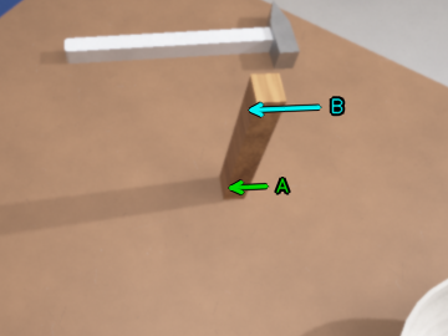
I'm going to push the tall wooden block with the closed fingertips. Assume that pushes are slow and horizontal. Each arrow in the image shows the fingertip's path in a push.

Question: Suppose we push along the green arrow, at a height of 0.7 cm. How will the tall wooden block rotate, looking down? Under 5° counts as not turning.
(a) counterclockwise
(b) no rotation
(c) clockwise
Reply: c
